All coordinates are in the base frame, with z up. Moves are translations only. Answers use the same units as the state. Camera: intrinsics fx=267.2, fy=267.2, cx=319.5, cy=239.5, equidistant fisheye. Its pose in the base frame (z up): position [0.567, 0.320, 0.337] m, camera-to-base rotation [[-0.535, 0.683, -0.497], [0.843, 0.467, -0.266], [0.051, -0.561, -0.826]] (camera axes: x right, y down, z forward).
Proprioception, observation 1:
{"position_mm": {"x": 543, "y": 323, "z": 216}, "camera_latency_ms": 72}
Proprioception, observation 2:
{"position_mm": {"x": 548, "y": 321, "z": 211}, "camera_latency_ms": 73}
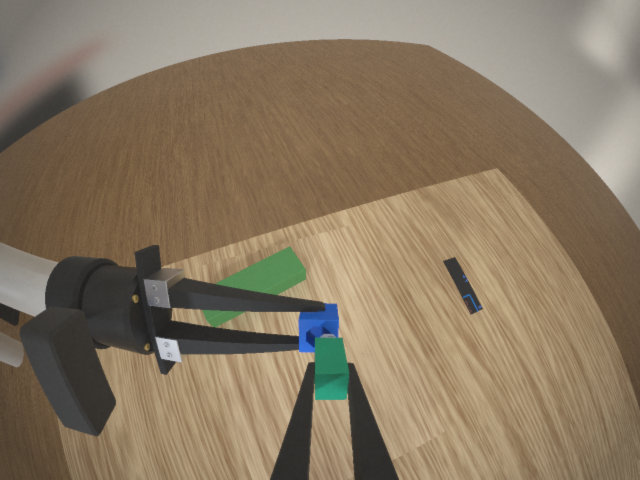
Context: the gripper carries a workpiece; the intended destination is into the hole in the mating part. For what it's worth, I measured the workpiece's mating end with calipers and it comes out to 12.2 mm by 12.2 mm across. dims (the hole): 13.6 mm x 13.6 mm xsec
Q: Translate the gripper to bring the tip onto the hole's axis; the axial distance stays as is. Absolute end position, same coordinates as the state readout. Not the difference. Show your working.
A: Now at {"x": 548, "y": 321, "z": 211}
Move by {"x": 1, "y": -5, "z": 2}
x: 548 + 1 = 549
y: 321 - 5 = 316
z: 211 + 2 = 213
Final answer: {"x": 549, "y": 316, "z": 213}
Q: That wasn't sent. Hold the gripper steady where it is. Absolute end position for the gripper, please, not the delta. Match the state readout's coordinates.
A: {"x": 548, "y": 321, "z": 211}
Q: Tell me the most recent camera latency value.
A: 73 ms
